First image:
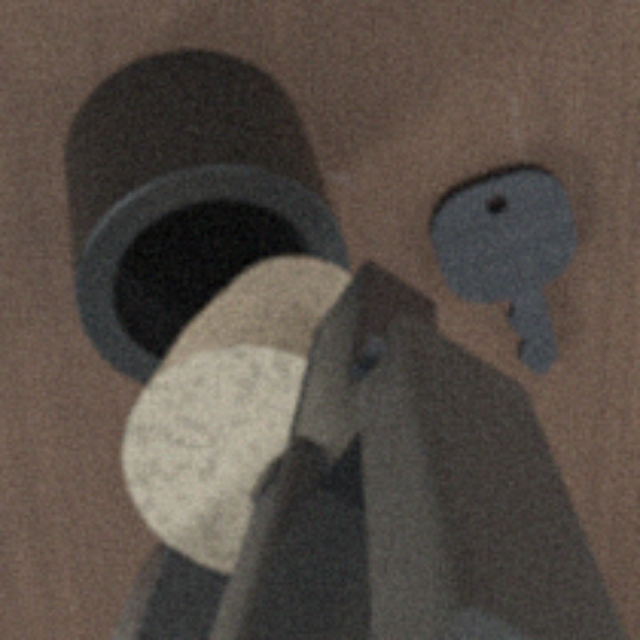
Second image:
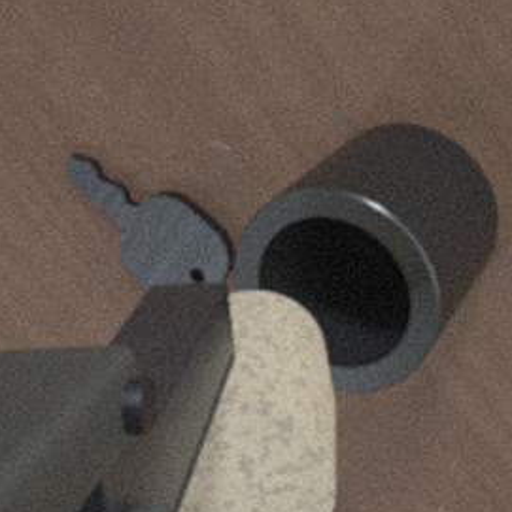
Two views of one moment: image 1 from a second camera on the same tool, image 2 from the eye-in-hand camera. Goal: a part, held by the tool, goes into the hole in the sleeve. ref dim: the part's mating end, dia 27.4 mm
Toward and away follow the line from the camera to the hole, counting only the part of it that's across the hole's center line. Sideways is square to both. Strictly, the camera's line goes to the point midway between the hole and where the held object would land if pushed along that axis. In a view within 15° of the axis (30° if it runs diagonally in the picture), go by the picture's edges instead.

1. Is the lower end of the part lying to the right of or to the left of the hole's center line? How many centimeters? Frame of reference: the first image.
right, 0.9 cm

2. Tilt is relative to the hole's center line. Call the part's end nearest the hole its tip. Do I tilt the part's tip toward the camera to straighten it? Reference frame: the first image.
Yes.

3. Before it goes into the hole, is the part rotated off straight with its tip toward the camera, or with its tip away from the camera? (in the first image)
It's rotated with its tip away from the camera.

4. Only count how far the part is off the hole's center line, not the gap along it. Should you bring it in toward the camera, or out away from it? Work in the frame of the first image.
In toward the camera

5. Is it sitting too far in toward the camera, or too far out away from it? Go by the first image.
Too far out away from it
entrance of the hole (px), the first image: (215, 286)
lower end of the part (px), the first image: (299, 334)
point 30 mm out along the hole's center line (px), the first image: (244, 419)
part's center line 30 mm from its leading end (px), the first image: (259, 441)
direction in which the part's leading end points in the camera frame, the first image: [0.04, -0.29, 0.95]
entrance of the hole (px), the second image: (333, 294)
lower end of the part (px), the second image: (255, 353)
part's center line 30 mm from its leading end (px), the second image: (226, 466)
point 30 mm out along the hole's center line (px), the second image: (246, 388)
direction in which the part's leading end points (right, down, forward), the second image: [-0.08, -0.29, 0.96]
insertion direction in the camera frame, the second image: [0.29, -0.30, 0.91]
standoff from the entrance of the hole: 1.3 cm
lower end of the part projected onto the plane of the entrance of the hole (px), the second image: (292, 315)
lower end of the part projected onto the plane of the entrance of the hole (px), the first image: (283, 280)

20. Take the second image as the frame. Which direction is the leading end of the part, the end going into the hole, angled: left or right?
left

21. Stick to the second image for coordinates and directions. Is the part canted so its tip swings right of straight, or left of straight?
Left

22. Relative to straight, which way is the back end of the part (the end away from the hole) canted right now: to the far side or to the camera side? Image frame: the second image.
Camera side

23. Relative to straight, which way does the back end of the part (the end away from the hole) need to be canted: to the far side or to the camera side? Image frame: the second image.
Far side
